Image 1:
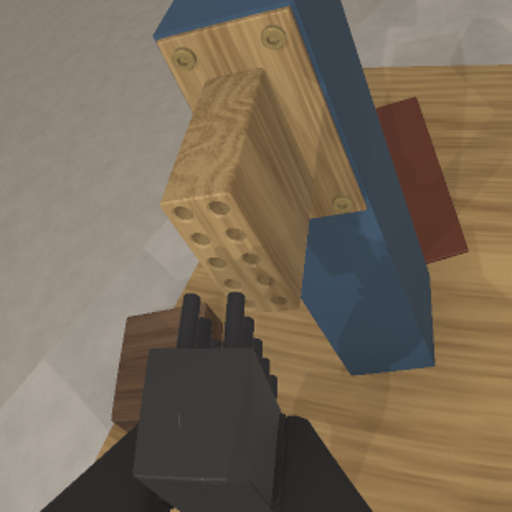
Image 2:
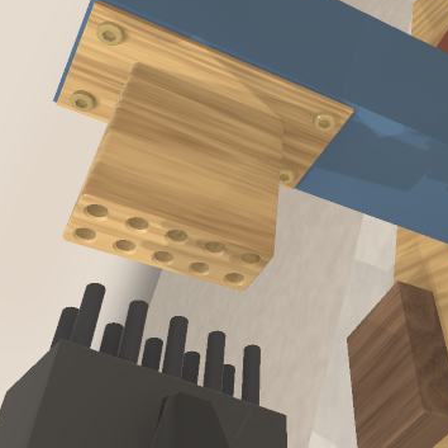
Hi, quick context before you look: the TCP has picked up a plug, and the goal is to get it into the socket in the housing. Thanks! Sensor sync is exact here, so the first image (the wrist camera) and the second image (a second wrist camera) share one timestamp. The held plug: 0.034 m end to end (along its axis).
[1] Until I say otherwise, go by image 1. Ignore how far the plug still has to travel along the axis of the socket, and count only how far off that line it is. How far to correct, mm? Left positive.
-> 3.0 mm
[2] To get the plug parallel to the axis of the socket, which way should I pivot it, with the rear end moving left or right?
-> Left
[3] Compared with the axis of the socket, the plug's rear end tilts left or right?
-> Right
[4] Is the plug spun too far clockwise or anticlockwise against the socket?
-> clockwise
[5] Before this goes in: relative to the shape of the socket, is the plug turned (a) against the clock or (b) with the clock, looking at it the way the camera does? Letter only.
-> b
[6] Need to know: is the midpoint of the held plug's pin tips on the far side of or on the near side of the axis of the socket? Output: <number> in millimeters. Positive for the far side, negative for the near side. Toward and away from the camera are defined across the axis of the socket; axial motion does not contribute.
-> +0.9
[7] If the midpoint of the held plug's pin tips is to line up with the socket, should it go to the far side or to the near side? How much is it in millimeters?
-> 0.9 mm to the near side
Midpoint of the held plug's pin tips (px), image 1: (234, 342)
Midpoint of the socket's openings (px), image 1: (234, 262)
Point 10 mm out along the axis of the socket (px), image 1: (226, 301)
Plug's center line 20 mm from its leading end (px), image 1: (229, 438)
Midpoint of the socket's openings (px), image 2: (170, 248)
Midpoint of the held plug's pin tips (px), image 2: (166, 331)
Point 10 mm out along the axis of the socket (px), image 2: (159, 292)
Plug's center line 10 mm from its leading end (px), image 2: (157, 387)
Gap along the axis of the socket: 18.3 mm
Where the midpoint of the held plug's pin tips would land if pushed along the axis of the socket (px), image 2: (184, 245)
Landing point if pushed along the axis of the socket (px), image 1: (247, 267)
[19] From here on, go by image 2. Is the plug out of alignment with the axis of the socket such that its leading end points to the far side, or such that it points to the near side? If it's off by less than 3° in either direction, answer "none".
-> Far side
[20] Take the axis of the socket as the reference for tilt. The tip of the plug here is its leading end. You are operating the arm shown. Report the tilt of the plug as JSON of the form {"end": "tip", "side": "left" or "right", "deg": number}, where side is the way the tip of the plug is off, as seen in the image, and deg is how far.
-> {"end": "tip", "side": "left", "deg": 2}
